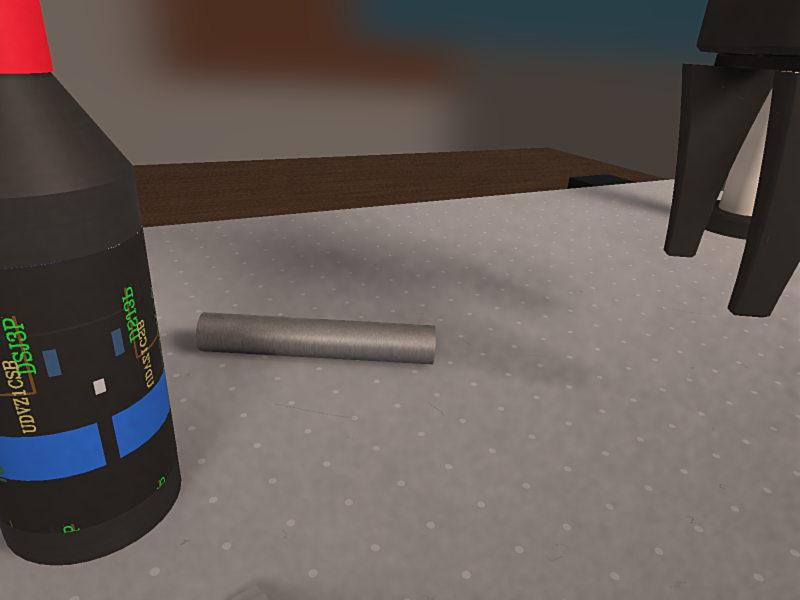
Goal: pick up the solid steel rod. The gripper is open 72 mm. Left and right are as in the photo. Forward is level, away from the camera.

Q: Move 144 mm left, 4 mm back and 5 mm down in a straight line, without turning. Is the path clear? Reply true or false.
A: true
